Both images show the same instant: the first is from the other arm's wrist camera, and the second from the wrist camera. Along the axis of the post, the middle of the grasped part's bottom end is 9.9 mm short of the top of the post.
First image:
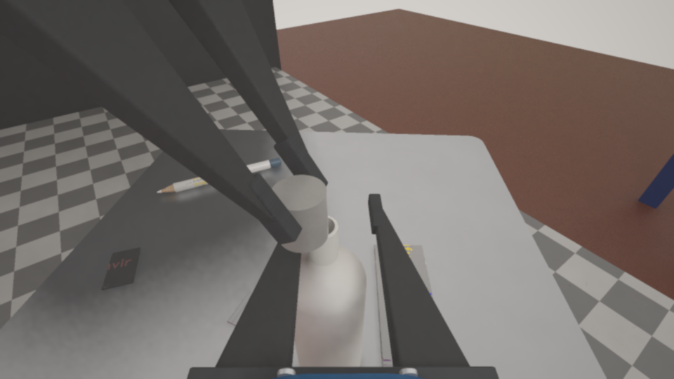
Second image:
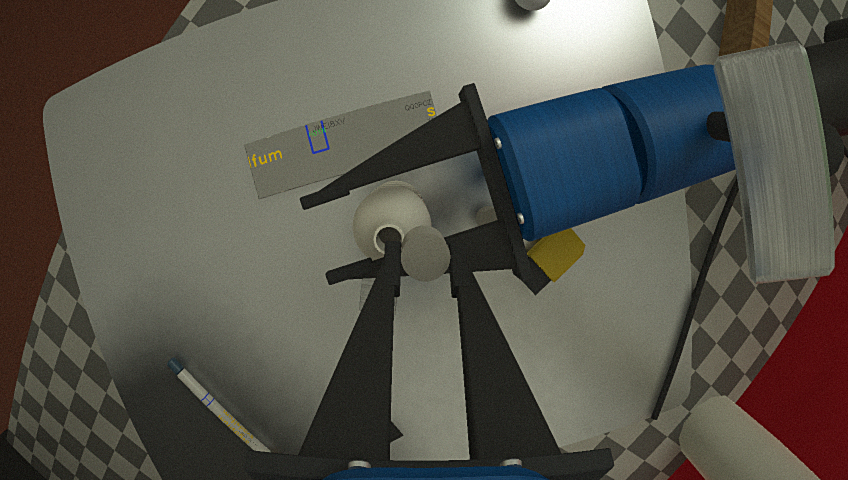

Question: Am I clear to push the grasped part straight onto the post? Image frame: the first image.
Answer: No. Shift the grasped part 7.1 mm right and 12.8 mm away from the camera. Then slide it straight on.
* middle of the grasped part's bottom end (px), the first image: (303, 233)
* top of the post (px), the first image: (321, 226)
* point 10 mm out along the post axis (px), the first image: (320, 208)
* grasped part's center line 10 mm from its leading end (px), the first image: (301, 213)
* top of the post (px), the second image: (388, 239)
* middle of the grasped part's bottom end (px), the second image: (423, 247)
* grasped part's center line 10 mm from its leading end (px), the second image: (424, 252)
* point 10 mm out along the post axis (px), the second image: (387, 244)
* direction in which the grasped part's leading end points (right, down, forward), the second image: [-0.04, -0.18, 0.98]
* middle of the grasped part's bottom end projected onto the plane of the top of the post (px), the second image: (422, 242)
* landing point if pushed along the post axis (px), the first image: (305, 251)
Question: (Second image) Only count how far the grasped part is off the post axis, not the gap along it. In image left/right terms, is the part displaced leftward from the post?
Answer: No
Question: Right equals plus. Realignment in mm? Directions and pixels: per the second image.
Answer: -14.6 mm
